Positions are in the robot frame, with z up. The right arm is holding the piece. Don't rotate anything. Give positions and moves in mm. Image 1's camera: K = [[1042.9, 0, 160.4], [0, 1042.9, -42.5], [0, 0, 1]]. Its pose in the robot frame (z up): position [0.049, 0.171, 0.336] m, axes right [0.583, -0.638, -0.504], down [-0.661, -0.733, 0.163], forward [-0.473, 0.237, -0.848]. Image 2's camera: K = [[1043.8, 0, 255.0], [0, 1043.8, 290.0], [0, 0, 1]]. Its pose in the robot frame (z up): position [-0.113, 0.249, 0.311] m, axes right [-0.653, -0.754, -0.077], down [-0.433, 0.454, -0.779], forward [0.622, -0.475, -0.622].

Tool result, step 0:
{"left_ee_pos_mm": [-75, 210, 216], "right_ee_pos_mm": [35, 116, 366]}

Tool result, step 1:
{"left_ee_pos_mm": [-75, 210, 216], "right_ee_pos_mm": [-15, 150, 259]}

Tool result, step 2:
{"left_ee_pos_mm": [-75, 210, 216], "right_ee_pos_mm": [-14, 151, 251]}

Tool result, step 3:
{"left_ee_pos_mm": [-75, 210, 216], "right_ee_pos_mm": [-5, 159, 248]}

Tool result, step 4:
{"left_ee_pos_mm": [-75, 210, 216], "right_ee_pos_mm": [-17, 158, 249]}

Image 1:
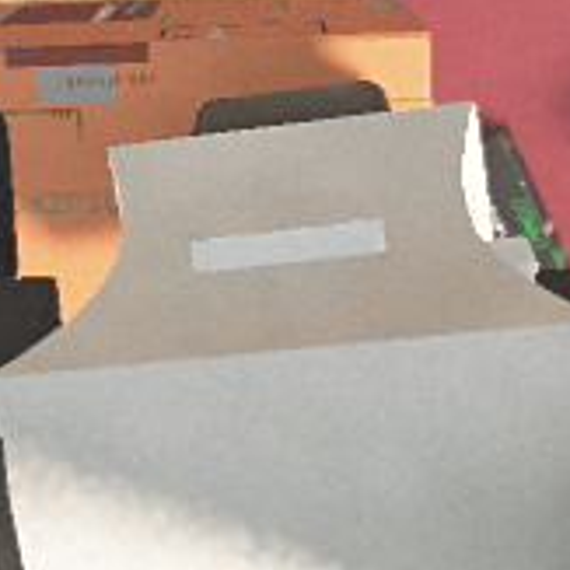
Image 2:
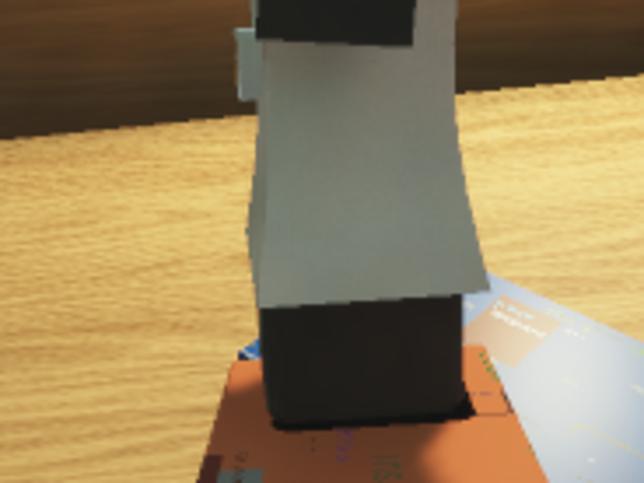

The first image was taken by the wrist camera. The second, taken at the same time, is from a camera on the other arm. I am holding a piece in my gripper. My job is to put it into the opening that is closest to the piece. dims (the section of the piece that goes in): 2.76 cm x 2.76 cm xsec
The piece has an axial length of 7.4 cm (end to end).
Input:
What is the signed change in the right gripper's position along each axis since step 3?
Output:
[-12, -1, 1]
